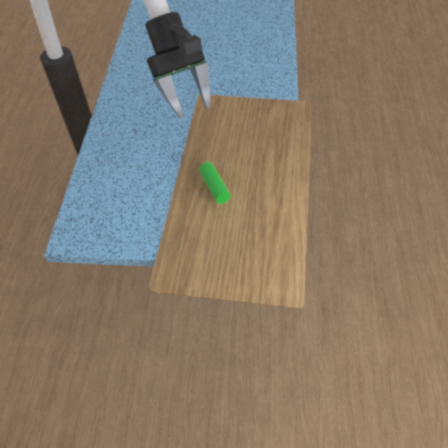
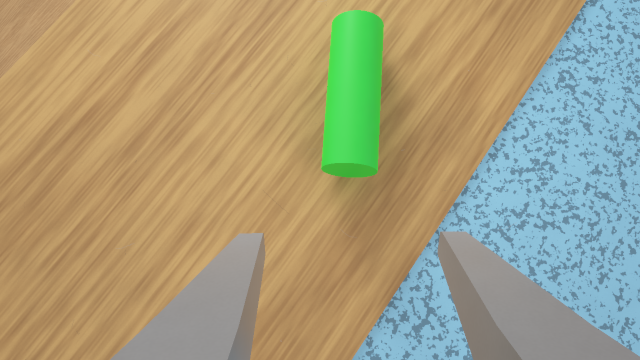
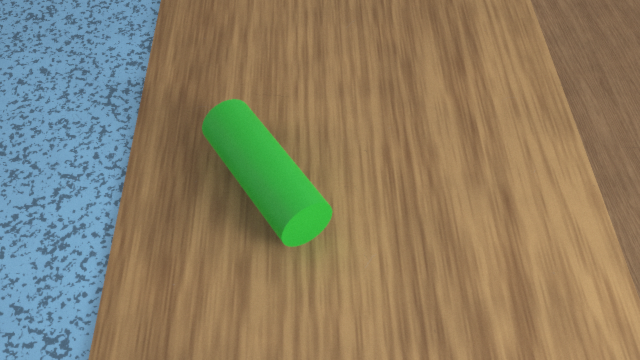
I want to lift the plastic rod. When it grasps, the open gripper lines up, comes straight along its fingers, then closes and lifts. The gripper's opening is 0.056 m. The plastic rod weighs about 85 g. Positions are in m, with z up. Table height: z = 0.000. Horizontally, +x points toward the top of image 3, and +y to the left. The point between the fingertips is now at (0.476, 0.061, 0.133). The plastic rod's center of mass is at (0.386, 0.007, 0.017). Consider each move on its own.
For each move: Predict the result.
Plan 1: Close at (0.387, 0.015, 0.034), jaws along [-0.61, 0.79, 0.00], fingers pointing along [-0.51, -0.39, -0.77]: It slips out as the fingers close.
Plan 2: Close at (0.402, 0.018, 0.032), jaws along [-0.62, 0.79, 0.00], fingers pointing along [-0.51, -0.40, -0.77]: It slips out of the fingers as they lift.
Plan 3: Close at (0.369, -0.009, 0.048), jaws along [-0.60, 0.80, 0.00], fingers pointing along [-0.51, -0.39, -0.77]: The fingers miss it, and close on air.
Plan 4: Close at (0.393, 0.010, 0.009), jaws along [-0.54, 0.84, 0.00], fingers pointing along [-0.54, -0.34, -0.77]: It's held firmly, and lifts cleanly.
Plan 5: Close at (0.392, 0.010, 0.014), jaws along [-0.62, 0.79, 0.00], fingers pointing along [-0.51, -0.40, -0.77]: It's held firmly, and lifts cleanly.
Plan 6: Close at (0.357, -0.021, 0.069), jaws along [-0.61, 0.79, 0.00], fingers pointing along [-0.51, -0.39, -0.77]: The fingers miss it, and close on air.
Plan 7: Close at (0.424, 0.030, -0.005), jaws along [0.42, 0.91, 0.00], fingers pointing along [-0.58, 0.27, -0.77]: A finger hits the table on the way in.
